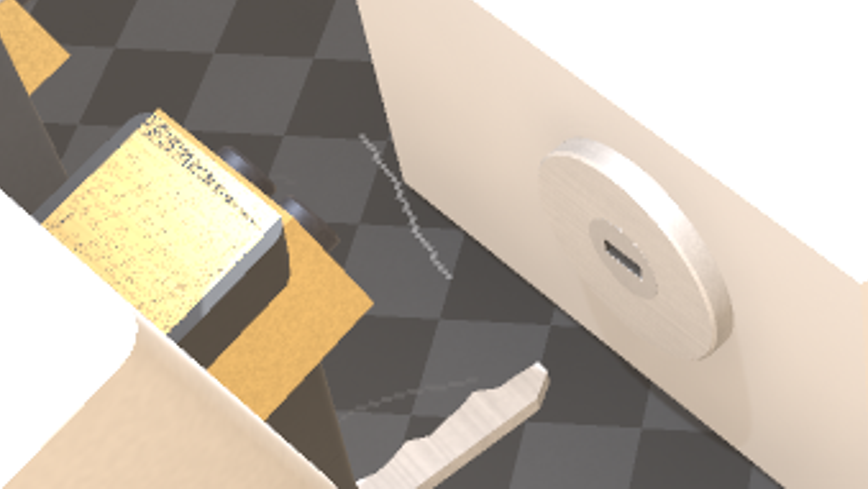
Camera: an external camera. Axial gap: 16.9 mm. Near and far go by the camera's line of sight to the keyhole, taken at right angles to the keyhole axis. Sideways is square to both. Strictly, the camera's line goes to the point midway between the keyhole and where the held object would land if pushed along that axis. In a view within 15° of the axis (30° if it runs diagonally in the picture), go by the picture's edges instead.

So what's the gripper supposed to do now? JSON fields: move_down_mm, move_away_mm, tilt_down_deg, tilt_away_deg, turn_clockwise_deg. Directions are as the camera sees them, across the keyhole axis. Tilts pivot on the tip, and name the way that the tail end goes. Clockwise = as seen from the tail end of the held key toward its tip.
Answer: {"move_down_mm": -4.3, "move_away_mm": 2.7, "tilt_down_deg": 4, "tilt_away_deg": -3, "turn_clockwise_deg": 0}
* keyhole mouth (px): (623, 258)
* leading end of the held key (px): (543, 372)
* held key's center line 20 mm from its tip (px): (395, 480)
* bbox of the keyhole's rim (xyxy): [603, 237, 642, 279]
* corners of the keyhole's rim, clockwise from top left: (603, 237), (640, 266), (642, 279), (606, 251)
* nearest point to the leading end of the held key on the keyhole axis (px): (514, 348)
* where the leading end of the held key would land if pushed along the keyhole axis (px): (652, 281)
